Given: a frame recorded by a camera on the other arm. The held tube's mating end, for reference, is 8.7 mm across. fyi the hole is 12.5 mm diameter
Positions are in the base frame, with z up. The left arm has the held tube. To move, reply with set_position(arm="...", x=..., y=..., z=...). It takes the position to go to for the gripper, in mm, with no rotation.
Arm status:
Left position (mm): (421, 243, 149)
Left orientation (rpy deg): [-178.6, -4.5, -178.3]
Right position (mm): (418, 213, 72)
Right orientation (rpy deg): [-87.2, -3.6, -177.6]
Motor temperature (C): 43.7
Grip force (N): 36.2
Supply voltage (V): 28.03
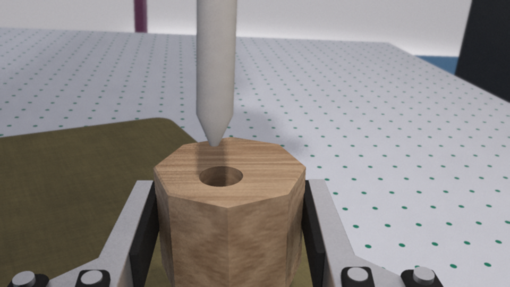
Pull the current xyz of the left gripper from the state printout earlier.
(421, 243, 149)
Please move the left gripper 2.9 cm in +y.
set_position(arm="left", x=421, y=272, z=149)
